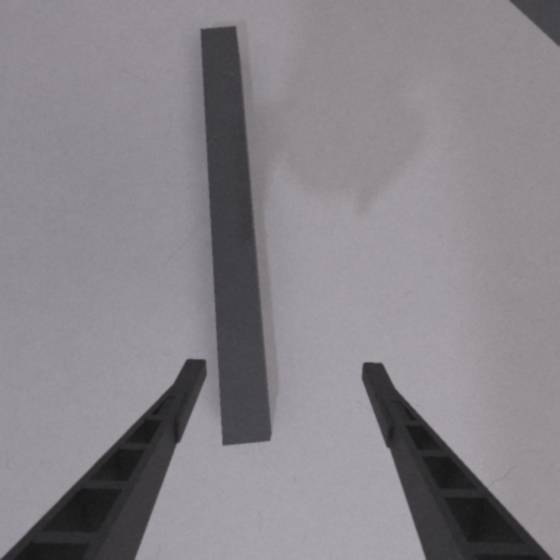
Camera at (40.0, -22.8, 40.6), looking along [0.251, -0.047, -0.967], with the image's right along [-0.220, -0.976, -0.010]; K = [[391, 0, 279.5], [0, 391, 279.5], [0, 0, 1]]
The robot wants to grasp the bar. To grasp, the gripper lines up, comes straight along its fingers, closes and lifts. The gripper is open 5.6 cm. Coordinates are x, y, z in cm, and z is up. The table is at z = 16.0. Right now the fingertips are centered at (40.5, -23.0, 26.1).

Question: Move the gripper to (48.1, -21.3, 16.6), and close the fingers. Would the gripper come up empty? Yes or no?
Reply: No

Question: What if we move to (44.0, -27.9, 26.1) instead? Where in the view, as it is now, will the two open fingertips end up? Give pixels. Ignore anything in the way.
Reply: (317, 249) and (460, 251)

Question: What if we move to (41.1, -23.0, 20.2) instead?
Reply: (226, 361) and (336, 363)

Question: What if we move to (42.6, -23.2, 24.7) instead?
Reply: (210, 317) and (347, 319)

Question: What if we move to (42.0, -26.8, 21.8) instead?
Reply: (297, 321) and (413, 323)

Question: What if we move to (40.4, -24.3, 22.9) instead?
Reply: (250, 366) and (377, 368)

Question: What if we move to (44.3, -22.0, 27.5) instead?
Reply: (153, 265) and (313, 267)

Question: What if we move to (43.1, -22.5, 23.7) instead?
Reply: (197, 312) and (325, 315)

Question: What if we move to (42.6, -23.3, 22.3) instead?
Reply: (221, 325) and (340, 327)
